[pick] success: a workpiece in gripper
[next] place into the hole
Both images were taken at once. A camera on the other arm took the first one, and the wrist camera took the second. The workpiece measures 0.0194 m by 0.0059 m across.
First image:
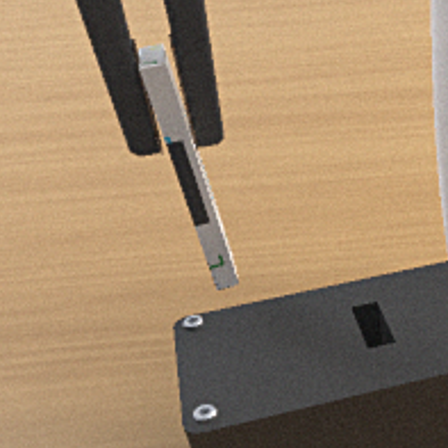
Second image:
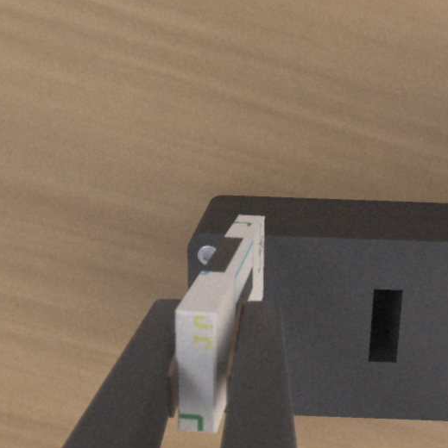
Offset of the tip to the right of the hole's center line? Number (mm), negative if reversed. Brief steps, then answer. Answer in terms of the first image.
Tip at x=225, y=272, hole at x=372, y=324
Gap along the axis ≈ 11.4 mm
Pushed straight in, it lands at x=234, y=308
Its miss has a component of 132.0 px to the left
Scale that way ≈ 3.71 px/mm
Offset = 132.0 / 3.71 = 35.6 mm
=> -35.6

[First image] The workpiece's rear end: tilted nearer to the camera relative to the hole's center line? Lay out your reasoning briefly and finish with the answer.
Tip at x=225, y=272
50 mm back along its center line: x=162, y=86
If it were straight, that would be at x=176, y=87
The difference has a component of 3.5 px further from the camera
At about 1.38 px/mm, that's 3.5 / 1.38 = 2.5 mm
Its rear end leans asin(2.5 / 50) = 3° that way, so its tip points nearer to the camera
=> no

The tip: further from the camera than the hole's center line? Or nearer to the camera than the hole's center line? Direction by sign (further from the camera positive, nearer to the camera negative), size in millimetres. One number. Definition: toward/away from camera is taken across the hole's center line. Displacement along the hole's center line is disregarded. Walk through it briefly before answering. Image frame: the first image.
The first image: tip at x=225, y=272, hole at x=372, y=324
The second image: tip at x=251, y=255, hole at x=385, y=326
Let g be the gap along the axis, d the offset away from the first image's camera, and s the offset to the right in the first image
s ≈ -35.5 mm
In the first image it looks 19.2 mm out along the axis: 0.83 g + 0.55 d + 0.05 s = 19.2
In the second image it looks -23.0 mm out along the axis: 0.47 g - 0.82 d + 0.31 s = -23.0
Solving: g = 11.3 mm, d = 21.1 mm
=> 21.1

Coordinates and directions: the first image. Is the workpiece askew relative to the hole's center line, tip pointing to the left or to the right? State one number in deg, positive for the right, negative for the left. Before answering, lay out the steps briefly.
Tip at x=225, y=272
50 mm back along its center line: x=162, y=86
If it were straight, that would be at x=176, y=87
The difference has a component of 14.8 px to the left
At about 4.4 px/mm, that's 14.8 / 4.4 = 3.4 mm
Its rear end leans asin(3.4 / 50) = 4° that way, so its tip points to the right
=> 4
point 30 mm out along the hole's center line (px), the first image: x=357, y=222
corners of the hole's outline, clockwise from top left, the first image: x=350, y=307, x=377, y=301, x=395, y=342, x=367, y=348
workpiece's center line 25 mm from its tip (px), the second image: x=233, y=294
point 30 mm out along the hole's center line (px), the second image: x=402, y=391
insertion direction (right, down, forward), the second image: [0.02, -0.30, 0.96]
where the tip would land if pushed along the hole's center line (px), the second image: x=254, y=239
